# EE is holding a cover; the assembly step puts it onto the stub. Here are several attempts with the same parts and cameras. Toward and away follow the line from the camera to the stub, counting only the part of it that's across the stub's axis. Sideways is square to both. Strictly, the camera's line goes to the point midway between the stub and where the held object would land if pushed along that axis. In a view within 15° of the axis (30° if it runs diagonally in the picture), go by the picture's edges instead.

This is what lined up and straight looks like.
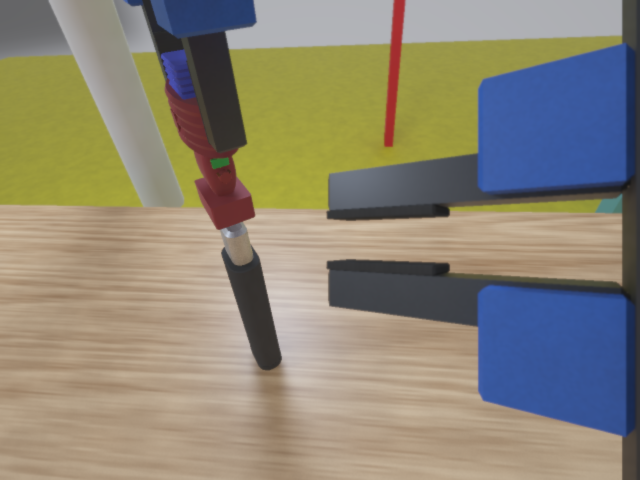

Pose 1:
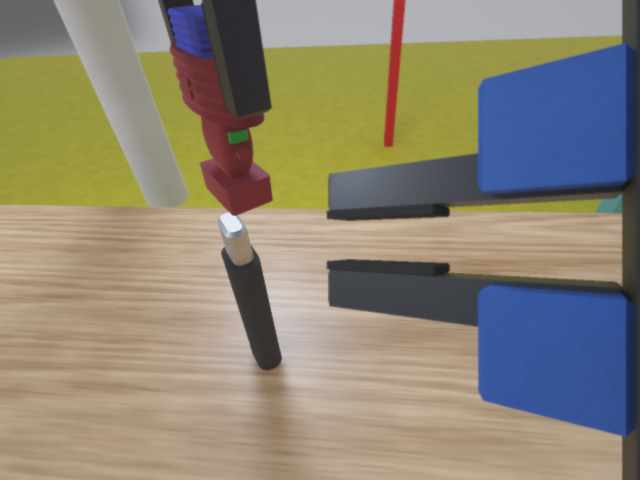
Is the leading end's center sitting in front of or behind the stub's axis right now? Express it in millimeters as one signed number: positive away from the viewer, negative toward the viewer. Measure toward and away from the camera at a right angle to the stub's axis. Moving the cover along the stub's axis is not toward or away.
-13.0
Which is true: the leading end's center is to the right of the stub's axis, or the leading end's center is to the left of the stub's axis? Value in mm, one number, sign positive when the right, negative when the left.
6.4
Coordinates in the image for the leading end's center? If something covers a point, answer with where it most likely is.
(238, 193)
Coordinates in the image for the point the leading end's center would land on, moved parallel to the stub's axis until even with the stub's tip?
(248, 234)
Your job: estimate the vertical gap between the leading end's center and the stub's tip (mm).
22.4

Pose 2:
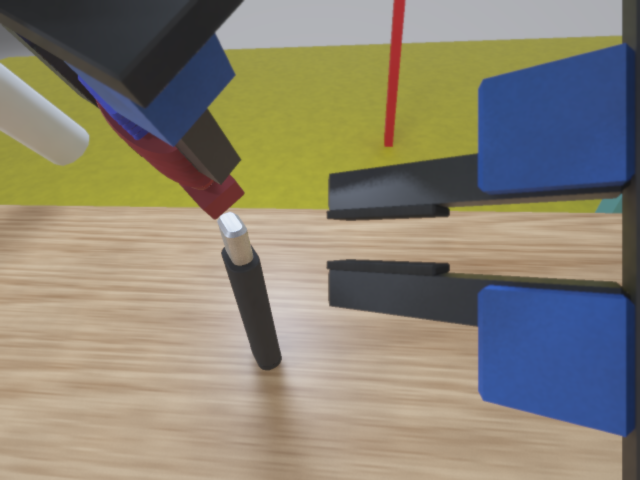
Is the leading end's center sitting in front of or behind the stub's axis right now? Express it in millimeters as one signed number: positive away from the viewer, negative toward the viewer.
3.3
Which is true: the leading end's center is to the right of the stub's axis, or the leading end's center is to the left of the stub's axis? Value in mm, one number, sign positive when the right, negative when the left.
-3.9
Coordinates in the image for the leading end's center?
(212, 188)
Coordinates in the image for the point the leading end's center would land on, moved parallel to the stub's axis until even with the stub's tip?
(221, 220)
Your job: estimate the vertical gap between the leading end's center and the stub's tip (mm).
18.3
